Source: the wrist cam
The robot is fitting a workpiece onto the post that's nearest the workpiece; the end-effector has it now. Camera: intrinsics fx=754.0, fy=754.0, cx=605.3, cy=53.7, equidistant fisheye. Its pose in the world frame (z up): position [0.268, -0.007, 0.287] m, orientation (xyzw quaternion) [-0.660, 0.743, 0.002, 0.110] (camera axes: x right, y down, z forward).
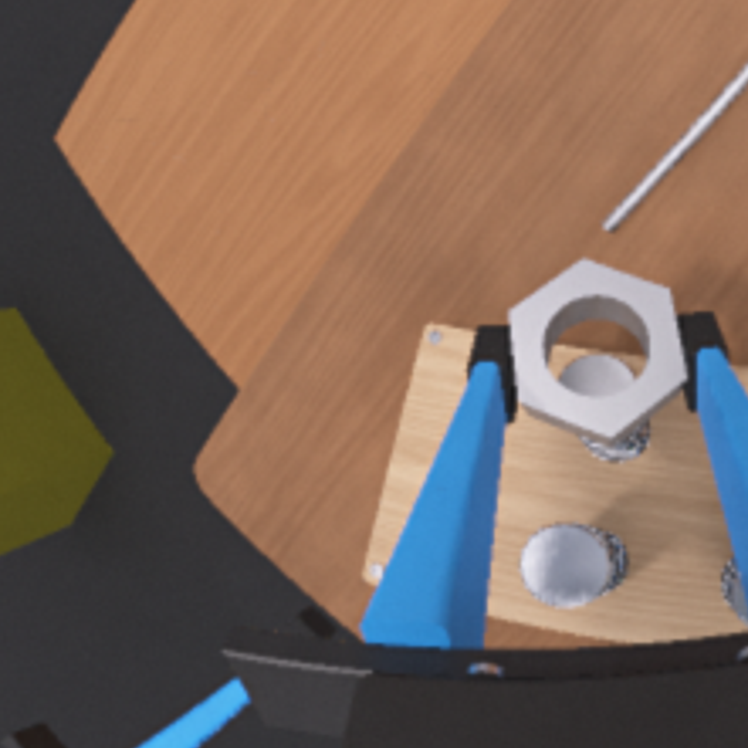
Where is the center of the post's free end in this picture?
(596, 392)
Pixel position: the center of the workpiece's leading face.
(597, 364)
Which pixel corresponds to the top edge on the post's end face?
(596, 354)
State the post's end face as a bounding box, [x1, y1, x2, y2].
[556, 354, 636, 431]
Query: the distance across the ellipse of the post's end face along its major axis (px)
81 px
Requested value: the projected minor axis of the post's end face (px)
76 px
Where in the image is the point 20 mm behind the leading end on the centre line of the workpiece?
(596, 345)
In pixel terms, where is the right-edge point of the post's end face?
(636, 391)
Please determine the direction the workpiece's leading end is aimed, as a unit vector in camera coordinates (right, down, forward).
[0.01, 0.60, 0.80]
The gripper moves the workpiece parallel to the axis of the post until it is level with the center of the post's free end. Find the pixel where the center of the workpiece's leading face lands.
(602, 375)
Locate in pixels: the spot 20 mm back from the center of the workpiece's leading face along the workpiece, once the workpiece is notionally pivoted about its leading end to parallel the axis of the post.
(588, 344)
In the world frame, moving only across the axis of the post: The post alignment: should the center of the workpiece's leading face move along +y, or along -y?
+y
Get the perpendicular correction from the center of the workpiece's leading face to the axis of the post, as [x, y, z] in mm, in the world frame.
[-4.2, 1.7, 2.5]
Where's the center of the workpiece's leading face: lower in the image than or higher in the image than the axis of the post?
Higher
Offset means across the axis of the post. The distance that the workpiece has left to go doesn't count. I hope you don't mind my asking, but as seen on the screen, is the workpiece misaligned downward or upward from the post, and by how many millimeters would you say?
Upward, 4.9 mm
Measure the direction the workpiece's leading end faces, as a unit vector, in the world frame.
[-0.46, 0.19, -0.87]
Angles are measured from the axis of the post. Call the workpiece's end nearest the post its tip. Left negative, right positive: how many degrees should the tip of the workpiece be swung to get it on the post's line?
5°
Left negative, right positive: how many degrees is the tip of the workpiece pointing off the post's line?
-5°
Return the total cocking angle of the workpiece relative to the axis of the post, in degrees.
5 degrees
